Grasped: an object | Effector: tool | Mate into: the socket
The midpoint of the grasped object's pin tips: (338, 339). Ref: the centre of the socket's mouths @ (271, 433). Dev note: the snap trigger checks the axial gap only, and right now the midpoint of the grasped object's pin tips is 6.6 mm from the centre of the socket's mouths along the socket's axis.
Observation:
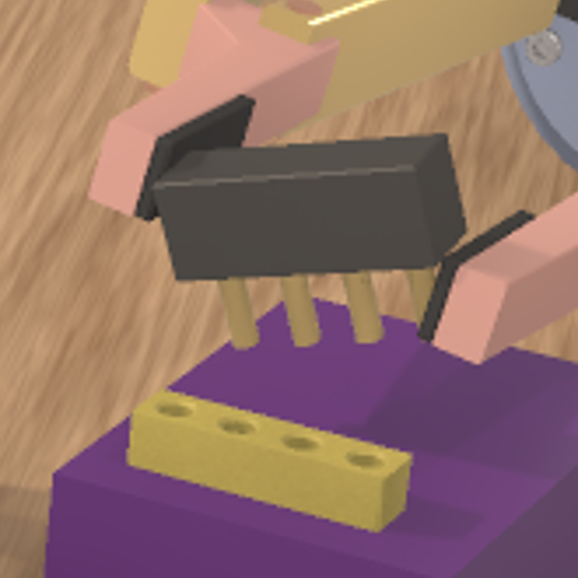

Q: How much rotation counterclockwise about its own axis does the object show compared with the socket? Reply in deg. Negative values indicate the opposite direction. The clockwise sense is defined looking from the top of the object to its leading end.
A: 0

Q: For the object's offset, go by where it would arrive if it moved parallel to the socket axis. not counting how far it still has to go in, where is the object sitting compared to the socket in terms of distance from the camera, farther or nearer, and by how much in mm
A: farther, 13 mm

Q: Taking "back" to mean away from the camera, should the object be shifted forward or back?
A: forward

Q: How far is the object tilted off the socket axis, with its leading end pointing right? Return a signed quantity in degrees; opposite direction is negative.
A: 19

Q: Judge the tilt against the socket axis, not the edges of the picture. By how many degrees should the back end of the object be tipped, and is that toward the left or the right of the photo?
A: 19°, toward the right.

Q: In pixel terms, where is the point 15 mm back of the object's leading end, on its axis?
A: (311, 220)

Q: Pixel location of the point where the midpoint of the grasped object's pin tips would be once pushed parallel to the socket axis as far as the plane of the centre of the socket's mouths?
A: (332, 391)
